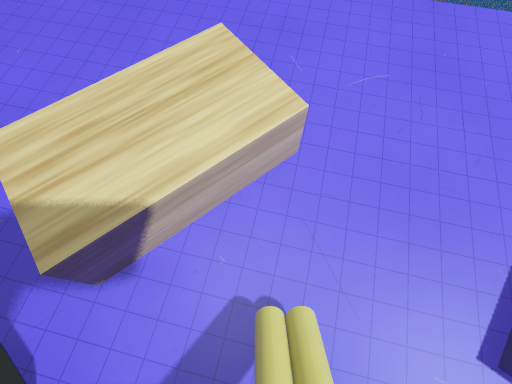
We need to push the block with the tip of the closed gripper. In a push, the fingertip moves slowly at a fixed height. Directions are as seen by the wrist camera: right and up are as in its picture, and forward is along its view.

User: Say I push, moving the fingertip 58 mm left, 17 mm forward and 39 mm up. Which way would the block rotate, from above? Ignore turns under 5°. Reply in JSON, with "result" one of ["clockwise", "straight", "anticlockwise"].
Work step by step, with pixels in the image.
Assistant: The push goes from [284, 314] to [139, 202].
In the image, it goes mostly left.
The center of mass is at [163, 145]. Projected to the push's height, it's at [166, 150].
The push's line passes below the center of mass.
Pushing left, below the center of mass, turns it clockwise.
Answer: {"result": "clockwise"}
